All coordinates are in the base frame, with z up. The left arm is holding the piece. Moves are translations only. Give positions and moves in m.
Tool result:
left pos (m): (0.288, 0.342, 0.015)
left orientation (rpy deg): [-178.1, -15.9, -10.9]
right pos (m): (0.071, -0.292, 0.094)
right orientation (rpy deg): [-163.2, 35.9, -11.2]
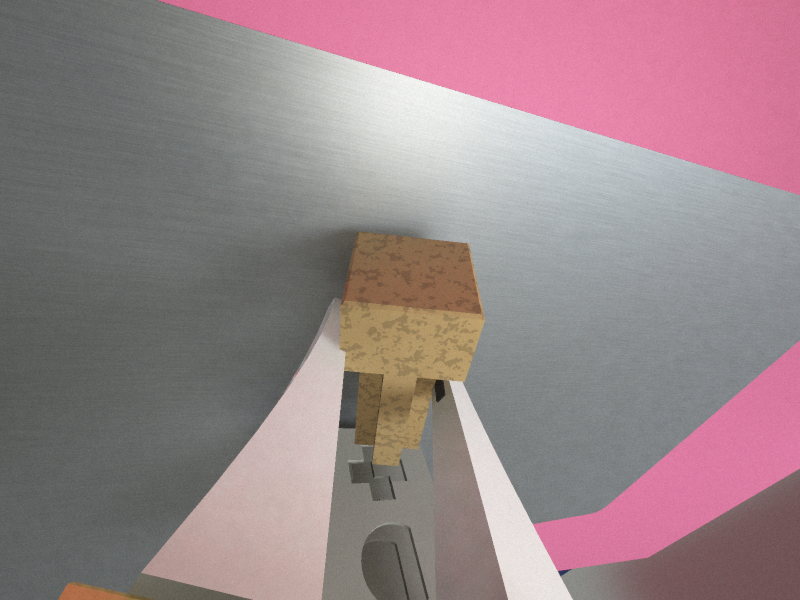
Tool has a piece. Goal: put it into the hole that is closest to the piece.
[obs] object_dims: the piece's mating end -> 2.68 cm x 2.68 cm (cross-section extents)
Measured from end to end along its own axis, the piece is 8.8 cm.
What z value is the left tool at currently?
0.015
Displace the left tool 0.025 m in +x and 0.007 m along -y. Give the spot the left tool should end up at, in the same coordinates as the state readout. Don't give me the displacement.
(0.313, 0.335, 0.015)
